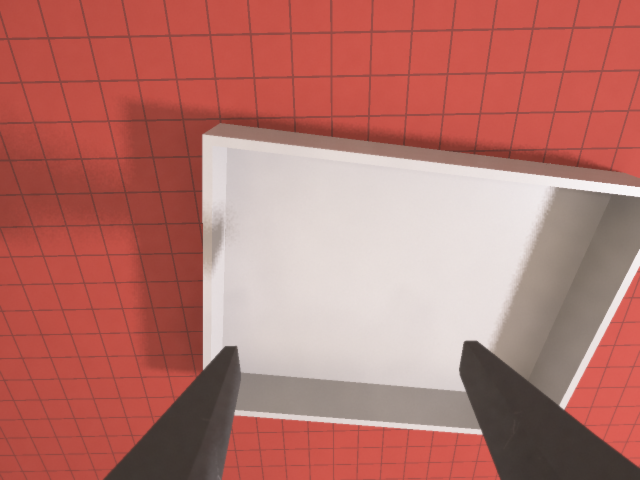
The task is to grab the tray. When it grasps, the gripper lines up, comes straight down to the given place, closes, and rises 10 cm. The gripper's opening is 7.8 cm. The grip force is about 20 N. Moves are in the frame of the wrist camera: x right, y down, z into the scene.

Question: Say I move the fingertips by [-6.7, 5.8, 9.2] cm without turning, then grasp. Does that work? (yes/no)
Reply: no

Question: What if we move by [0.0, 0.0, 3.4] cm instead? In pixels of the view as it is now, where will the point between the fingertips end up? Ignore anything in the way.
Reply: [344, 334]

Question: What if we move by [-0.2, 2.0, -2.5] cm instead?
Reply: [351, 454]
